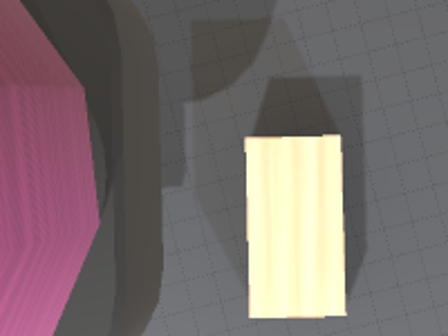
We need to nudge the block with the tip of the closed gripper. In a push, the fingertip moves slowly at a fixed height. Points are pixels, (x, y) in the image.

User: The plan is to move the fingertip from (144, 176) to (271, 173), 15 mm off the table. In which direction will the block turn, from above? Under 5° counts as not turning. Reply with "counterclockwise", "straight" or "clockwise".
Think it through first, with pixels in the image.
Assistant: In the image, it goes mostly right.
The center of mass is at (296, 224).
The push's line passes above the center of mass.
Pushing right, above the center of mass, turns it clockwise.
Answer: clockwise
